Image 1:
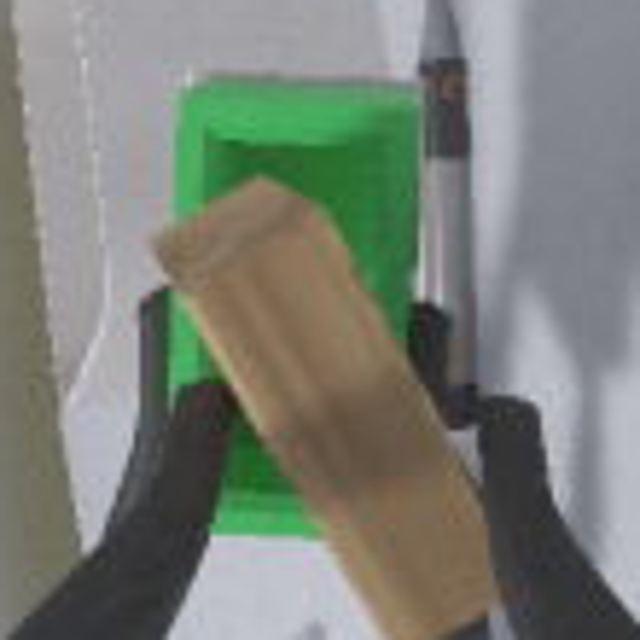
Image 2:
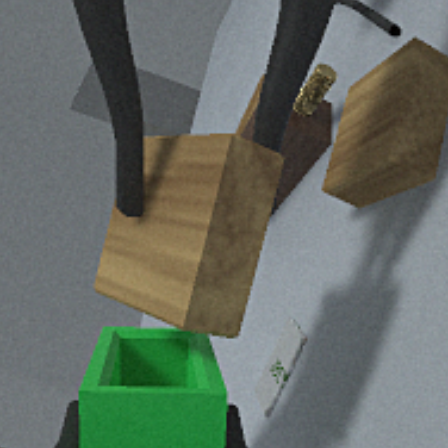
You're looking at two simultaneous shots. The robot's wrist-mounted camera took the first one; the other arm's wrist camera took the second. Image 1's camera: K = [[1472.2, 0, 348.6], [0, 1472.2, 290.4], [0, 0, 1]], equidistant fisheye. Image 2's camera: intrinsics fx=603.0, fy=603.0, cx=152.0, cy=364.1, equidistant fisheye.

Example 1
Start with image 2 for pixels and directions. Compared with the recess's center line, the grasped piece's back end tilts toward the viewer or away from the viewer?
away

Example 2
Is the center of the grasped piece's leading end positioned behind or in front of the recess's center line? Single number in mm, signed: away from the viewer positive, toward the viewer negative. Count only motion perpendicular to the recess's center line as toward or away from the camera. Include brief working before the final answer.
Image 2: leading end at (158, 313), recess at (154, 354)
Image 1: leading end at (290, 360), recess at (288, 328)
Let g be the gap along the axis, d the offset away from image 2's camera, and s the offset to the right in image 2
s ≈ 0.9 mm
In image 2 it looks 10.1 mm out along the axis: 0.96 g + 0.27 d = 10.1
In image 1 it looks 3.7 mm out along the axis: 0.27 g - 0.95 d - 0.17 s = 3.7
Solving: g = 10.8 mm, d = -1.0 mm
Answer: -1.0

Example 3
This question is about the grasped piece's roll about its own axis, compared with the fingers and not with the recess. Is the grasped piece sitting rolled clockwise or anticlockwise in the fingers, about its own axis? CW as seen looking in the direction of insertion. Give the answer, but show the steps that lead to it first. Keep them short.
Across its leading end, its midline runs from (134, 309) to (180, 317)
Square in the fingers, that would run from (131, 306) to (185, 320)
So it's rolled about 32° anticlockwise
Answer: anticlockwise

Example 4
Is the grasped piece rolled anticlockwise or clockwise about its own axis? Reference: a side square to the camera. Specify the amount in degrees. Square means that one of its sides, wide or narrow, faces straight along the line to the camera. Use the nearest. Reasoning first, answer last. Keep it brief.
Across its leading end, its midline runs from (134, 309) to (180, 317)
Square to the camera, that would run from (131, 306) to (185, 320)
So it's rolled about 34° anticlockwise
Answer: anticlockwise, 34°

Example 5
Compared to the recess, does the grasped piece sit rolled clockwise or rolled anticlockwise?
anticlockwise

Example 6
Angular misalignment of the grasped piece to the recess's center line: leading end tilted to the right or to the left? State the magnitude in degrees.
left, 13°

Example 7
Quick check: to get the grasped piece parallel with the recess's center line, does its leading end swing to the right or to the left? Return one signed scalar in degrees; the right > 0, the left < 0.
13
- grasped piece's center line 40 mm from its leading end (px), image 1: (357, 439)
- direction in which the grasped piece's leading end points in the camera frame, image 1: [-0.20, -0.15, 0.97]
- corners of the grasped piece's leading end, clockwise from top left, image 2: (97, 292), (140, 300), (231, 338), (183, 330)
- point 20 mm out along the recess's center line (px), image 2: (155, 276)
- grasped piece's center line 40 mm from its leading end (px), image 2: (197, 157)
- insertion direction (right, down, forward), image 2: [-0.02, 0.96, 0.29]
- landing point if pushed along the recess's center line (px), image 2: (157, 355)
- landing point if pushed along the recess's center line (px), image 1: (295, 337)
